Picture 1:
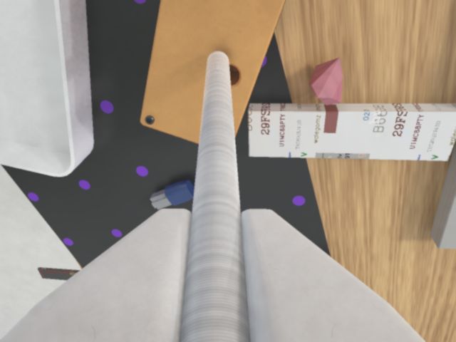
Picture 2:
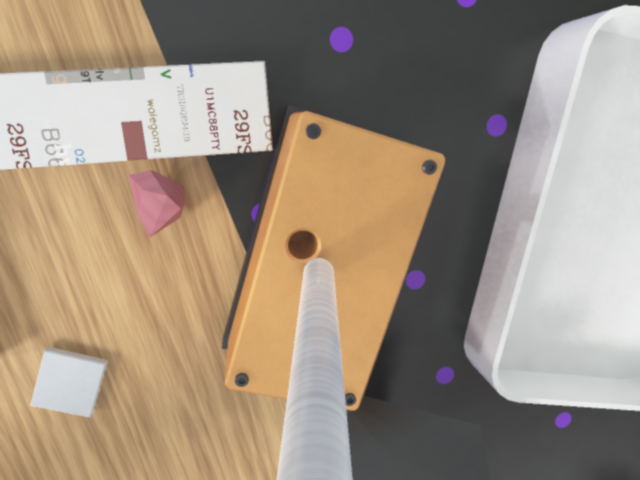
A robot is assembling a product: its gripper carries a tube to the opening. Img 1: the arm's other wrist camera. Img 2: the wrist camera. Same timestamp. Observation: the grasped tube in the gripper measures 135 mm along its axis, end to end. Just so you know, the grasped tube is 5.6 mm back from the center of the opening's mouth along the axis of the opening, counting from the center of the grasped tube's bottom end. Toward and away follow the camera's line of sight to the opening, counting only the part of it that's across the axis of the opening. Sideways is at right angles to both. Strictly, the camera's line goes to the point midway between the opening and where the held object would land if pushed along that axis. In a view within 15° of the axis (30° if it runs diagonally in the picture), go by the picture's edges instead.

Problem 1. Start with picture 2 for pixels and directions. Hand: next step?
Swing the tube's rear end 7° right and 5° to the far side, pivoting on its tip. Shift the tube 1 mm left and 9 mm to the near side. Then push it straight in.

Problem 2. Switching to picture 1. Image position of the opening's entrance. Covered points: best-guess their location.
(229, 76)

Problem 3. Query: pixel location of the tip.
(218, 62)

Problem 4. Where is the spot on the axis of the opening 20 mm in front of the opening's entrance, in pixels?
(223, 89)

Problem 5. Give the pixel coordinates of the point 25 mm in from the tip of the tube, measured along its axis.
(217, 81)

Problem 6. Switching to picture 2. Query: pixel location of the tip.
(318, 272)

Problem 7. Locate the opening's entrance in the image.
(303, 245)

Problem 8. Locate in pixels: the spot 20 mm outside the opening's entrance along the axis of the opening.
(311, 263)

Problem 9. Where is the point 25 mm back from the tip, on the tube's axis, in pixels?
(318, 297)

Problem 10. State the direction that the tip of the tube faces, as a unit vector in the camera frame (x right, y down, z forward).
[0.00, -0.22, 0.98]

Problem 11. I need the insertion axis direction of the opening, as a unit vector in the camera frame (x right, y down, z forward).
[-0.15, -0.25, 0.96]

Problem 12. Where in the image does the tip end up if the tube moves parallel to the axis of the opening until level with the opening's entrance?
(316, 267)

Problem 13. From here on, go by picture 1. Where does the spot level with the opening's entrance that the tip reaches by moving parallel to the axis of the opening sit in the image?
(219, 59)

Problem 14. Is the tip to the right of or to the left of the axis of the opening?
Left

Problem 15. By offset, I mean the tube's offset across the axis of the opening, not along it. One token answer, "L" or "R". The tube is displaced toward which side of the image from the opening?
L
